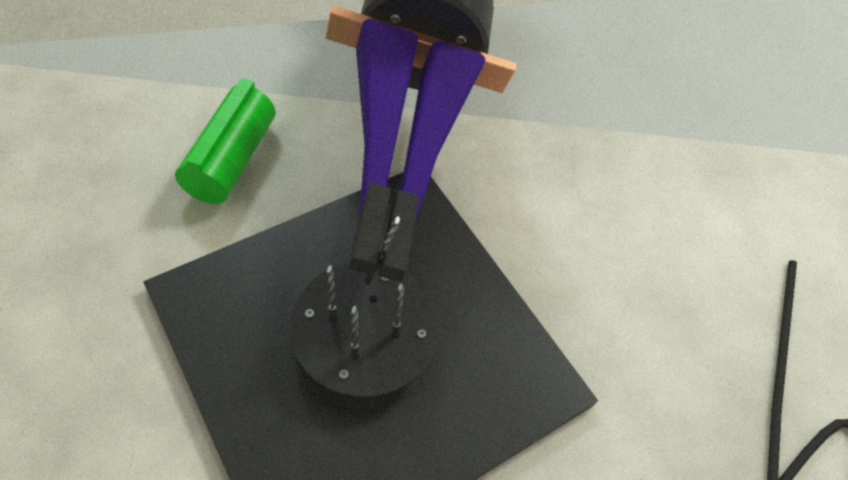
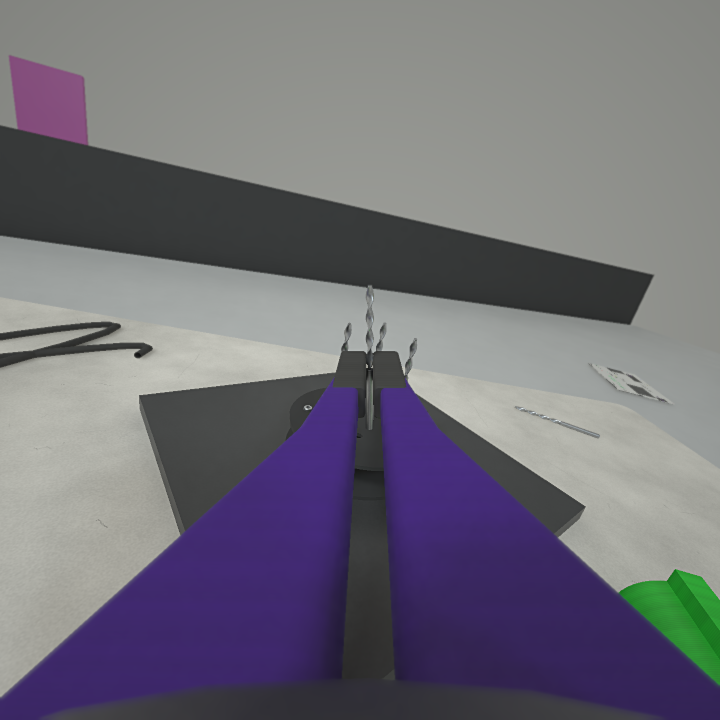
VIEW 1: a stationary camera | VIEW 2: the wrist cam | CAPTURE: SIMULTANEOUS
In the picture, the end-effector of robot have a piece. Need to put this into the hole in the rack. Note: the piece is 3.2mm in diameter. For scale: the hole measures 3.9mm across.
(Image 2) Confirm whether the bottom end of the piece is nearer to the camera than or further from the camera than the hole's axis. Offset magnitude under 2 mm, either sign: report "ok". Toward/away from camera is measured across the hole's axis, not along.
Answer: Nearer
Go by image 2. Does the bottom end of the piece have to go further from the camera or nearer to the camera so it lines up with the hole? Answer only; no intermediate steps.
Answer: Further
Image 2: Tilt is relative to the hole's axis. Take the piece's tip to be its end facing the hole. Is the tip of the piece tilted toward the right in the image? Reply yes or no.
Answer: yes
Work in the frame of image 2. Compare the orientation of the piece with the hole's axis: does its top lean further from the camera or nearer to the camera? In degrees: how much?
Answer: Further, 2 degrees
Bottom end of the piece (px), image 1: (367,281)
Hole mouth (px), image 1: (373,299)
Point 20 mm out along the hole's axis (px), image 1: (374,277)
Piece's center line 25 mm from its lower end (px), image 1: (379,257)
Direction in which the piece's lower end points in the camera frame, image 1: [-0.27, 0.46, 0.85]
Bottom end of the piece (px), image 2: (369,428)
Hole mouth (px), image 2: (357,435)
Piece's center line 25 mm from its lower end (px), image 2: (369,371)
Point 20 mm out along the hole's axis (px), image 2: (367,394)
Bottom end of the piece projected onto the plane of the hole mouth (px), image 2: (365,442)
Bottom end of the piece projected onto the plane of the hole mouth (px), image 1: (367,289)
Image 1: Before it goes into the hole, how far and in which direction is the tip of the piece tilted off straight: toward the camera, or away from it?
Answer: 5° away from the camera
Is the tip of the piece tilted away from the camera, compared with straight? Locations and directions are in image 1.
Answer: Yes
